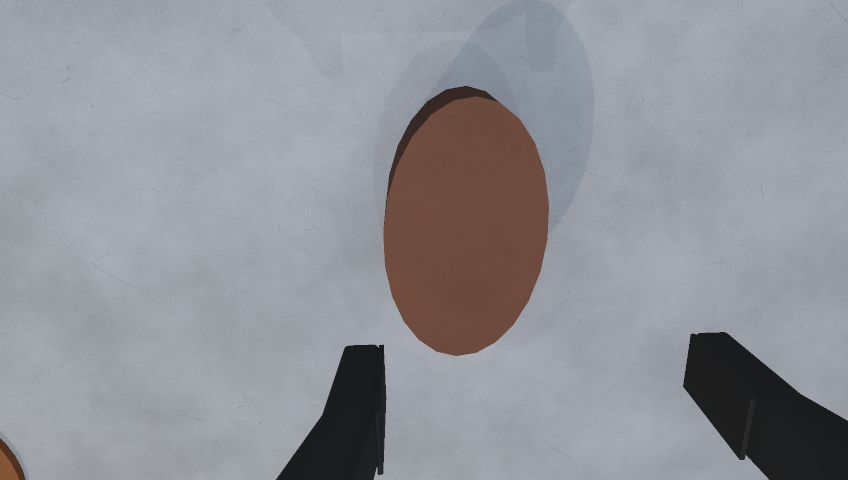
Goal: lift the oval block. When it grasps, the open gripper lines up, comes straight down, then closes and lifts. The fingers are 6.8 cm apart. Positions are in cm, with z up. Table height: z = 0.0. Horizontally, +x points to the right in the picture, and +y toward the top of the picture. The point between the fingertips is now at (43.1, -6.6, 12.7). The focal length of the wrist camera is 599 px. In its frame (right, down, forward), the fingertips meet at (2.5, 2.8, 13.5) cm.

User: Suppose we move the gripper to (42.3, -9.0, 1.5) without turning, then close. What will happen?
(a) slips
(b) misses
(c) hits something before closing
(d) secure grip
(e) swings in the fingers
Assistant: d
